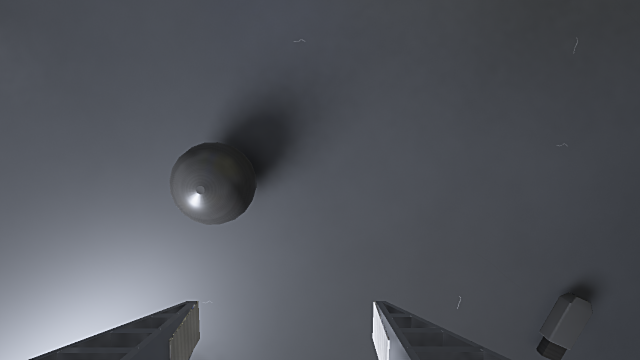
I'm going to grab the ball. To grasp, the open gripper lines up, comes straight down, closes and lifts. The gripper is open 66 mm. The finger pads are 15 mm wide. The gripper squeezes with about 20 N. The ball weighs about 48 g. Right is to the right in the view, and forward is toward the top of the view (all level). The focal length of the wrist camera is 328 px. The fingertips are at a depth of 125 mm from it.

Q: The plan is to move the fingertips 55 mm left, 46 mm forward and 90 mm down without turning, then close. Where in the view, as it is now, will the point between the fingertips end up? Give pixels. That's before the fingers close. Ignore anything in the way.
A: (210, 173)

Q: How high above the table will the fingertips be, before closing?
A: 32 mm

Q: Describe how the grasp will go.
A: It's held firmly, and lifts cleanly.

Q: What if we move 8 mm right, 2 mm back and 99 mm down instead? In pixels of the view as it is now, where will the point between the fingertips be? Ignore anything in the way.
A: (310, 242)

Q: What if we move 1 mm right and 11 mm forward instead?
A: (289, 292)

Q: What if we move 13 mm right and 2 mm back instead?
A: (321, 324)

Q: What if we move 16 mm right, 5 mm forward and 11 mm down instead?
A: (327, 292)

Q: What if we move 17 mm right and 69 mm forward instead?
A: (332, 137)

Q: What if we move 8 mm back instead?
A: (286, 338)
